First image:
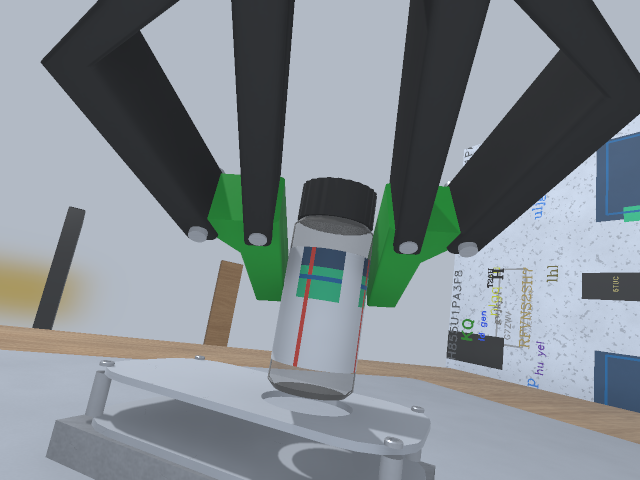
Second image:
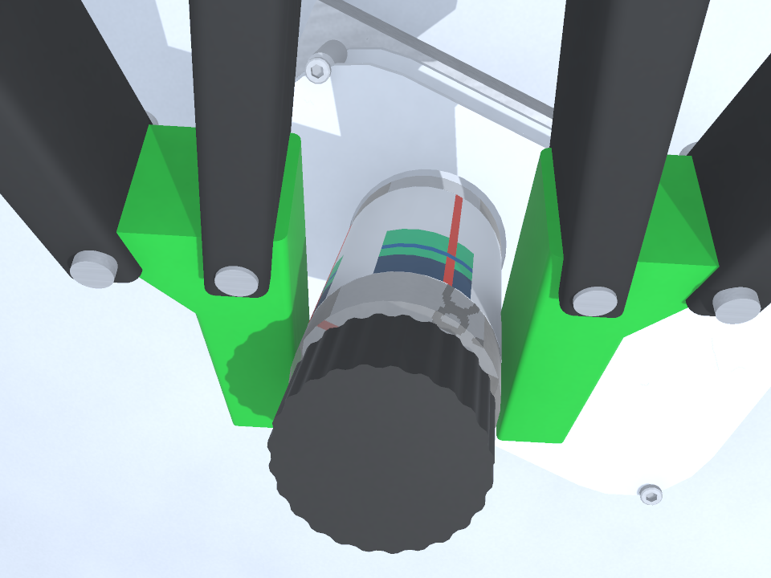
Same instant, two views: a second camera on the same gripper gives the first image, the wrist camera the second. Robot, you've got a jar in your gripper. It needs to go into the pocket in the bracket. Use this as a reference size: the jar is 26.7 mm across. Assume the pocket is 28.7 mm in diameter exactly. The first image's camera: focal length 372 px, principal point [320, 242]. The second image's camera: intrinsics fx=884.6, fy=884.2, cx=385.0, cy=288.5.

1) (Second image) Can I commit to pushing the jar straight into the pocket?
Not yet. Shift the jar 1.7 mm away from the camera. Then push it straight in.
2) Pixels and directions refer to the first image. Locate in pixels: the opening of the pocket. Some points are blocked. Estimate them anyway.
[307, 402]
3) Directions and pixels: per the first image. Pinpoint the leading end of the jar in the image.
[309, 390]
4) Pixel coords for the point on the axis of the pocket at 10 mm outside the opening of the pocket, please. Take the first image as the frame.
[312, 368]
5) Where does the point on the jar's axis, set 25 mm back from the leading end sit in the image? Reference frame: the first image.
[321, 308]
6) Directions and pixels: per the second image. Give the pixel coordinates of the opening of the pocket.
[426, 245]
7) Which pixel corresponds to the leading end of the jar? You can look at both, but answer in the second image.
[425, 244]
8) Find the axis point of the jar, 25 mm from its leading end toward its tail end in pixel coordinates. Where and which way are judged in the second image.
[412, 306]
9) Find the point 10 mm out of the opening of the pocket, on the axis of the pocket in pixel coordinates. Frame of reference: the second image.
[421, 267]
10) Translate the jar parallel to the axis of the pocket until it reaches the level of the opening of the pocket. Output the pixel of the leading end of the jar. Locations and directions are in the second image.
[426, 236]
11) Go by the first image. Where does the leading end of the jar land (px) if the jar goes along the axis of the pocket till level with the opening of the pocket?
[307, 403]
